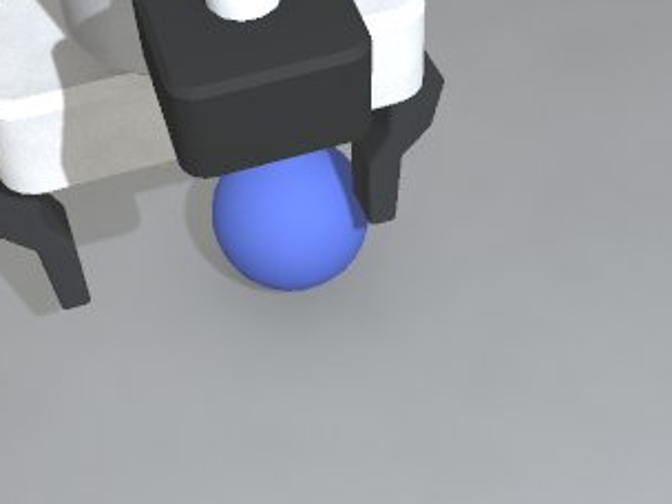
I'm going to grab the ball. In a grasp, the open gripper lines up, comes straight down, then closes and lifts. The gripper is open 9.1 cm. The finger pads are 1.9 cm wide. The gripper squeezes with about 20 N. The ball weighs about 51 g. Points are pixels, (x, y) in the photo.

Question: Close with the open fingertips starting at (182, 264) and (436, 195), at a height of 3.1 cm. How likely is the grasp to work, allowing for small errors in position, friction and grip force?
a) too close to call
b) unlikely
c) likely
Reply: c
